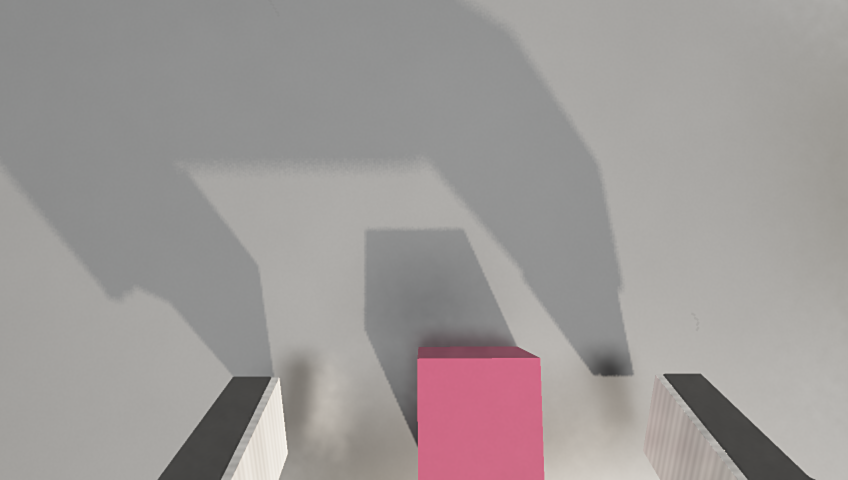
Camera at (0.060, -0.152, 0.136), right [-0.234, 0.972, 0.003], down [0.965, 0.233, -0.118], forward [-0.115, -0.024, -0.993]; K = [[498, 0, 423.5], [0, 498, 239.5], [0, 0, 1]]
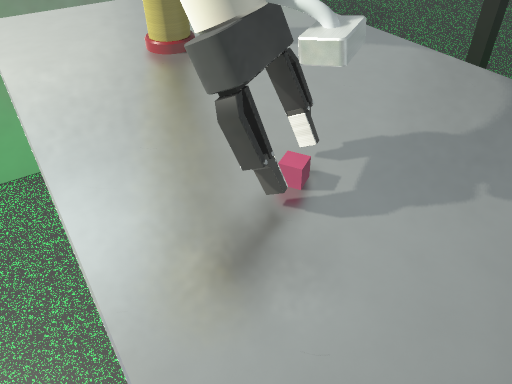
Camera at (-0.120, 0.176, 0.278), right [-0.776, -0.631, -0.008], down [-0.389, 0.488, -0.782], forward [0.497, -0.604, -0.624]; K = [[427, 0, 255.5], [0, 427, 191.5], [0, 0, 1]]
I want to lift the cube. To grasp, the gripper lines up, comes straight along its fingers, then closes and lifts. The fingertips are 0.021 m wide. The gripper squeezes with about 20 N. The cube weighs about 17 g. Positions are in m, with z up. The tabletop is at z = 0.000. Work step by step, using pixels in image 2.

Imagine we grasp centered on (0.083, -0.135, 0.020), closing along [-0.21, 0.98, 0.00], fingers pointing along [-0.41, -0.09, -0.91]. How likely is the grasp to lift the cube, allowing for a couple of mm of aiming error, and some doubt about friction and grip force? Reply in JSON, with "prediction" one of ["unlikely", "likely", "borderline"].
Open fingertips: (277, 186) and (308, 144)
Their height above the table: 0.020 m
Way in: clear.
The fingers overlap it by 0.011 m from their tips.
Width at the pads: 0.026 m
Once gripped, the pads press on it head-on.
Weight: about 17 g
Center of mass: (294, 170)
The pads can hold that.
Answer: {"prediction": "likely"}
